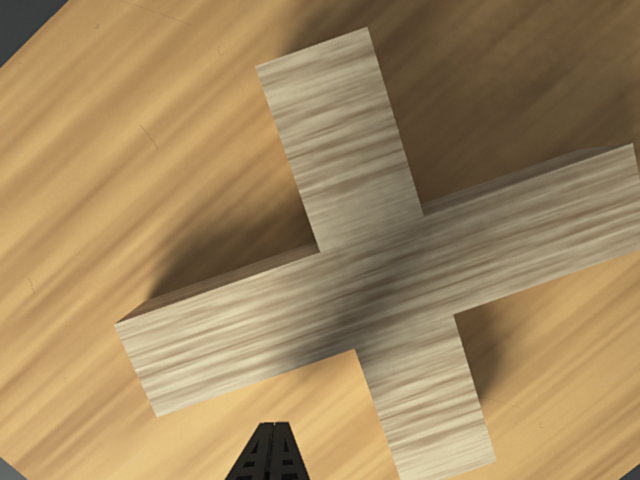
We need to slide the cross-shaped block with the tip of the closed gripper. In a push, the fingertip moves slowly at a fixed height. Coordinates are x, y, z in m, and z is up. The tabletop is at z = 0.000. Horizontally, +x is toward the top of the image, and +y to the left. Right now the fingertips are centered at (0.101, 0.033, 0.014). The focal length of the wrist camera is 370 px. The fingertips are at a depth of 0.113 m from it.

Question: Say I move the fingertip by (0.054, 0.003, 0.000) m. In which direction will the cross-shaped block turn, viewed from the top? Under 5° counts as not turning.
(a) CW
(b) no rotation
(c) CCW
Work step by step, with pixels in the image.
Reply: The push goes from (274, 435) to (261, 262).
In the image, it goes mostly up.
The center of mass is at (380, 275). Projected to the push's height, it's at (384, 279).
The push's line passes left of the center of mass.
Pushing up, left of the center of mass, turns it clockwise.
Answer: a

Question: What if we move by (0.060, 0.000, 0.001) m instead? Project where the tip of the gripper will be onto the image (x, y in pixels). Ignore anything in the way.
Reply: (270, 240)

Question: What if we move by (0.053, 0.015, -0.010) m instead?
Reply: (224, 260)

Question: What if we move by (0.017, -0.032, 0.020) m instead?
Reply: (399, 425)

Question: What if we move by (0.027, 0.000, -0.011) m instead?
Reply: (274, 337)
